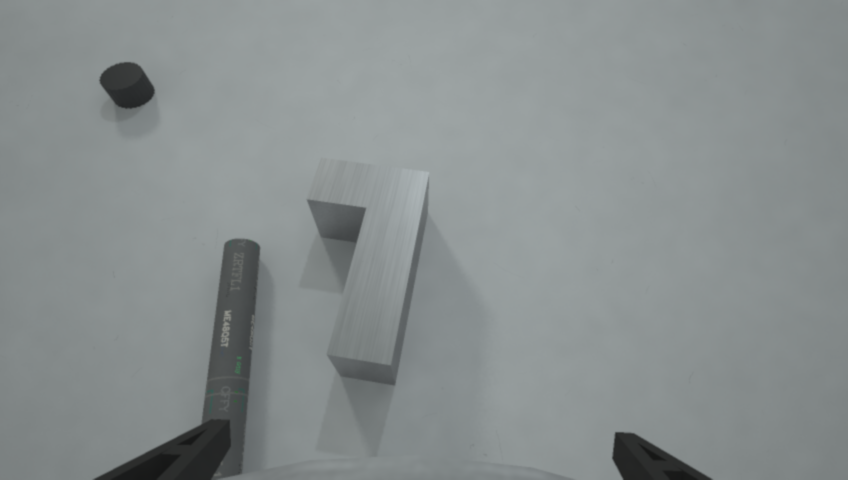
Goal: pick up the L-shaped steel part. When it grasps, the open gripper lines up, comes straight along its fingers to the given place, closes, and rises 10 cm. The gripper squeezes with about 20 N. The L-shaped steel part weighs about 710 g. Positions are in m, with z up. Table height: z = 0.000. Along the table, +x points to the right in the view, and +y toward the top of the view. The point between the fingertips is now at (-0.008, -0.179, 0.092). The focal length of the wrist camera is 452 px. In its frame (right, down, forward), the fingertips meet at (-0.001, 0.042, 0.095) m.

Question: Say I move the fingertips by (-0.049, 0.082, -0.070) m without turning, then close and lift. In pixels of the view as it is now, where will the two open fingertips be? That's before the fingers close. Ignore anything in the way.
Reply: (217, 251) and (402, 257)

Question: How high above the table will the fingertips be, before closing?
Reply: 0.022 m

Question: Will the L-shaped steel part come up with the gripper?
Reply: No
